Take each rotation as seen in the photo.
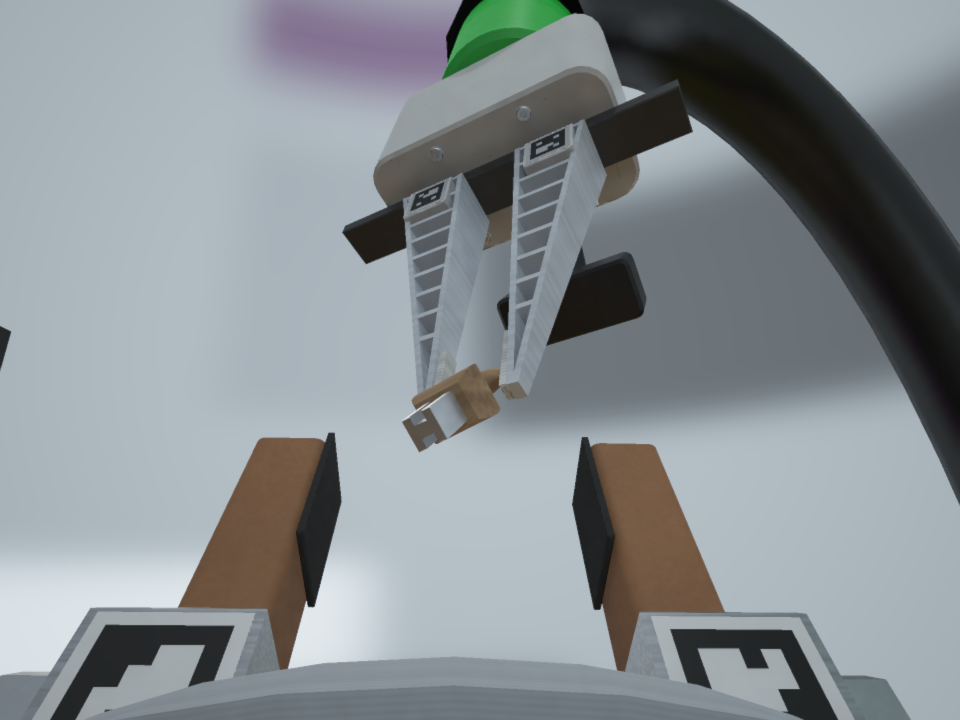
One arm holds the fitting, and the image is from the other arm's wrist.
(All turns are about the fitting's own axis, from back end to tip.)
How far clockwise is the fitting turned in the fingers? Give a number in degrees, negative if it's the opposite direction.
-11
